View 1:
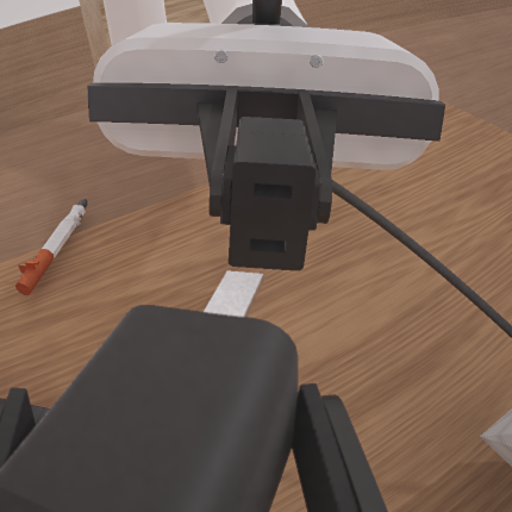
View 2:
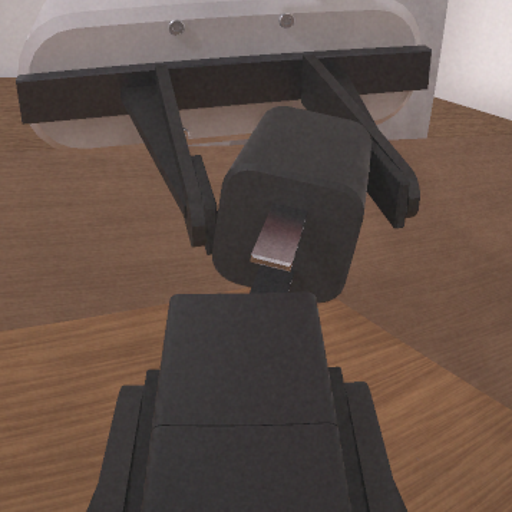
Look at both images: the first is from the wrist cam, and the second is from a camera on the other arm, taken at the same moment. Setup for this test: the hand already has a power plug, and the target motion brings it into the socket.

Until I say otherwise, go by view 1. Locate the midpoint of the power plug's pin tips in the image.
[249, 304]

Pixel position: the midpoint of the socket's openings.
[270, 219]

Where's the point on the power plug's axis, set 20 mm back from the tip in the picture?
[209, 385]

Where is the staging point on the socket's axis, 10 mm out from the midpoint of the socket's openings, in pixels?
[270, 243]

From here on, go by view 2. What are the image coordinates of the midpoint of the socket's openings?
[243, 370]

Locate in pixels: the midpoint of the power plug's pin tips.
[263, 296]

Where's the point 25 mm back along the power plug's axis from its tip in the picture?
[290, 221]

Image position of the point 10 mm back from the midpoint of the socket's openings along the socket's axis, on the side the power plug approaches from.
[243, 318]

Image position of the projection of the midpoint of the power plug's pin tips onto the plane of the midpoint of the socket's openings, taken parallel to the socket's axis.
[269, 399]

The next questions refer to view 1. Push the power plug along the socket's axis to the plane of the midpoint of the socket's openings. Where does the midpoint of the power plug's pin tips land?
[252, 242]

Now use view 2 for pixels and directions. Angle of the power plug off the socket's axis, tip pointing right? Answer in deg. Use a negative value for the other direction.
-13.9

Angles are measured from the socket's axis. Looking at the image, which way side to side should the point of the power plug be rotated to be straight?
Right

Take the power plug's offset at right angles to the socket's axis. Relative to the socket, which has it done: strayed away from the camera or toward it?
away

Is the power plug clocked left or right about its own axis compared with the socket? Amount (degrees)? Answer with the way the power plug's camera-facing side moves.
8.8° right

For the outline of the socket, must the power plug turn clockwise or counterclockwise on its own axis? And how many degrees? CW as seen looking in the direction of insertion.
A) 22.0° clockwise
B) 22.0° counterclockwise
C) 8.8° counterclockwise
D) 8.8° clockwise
D

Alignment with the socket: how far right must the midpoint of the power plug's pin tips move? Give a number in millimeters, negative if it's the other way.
-3

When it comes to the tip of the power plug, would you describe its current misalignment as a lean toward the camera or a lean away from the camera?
Toward

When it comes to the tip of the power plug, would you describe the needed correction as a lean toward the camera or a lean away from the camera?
Away

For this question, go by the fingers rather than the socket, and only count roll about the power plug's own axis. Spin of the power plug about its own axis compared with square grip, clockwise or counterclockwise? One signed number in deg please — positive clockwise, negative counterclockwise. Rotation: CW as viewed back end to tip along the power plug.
-9.8

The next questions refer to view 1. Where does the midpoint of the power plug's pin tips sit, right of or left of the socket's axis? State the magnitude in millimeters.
4 mm left

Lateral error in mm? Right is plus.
-4 mm
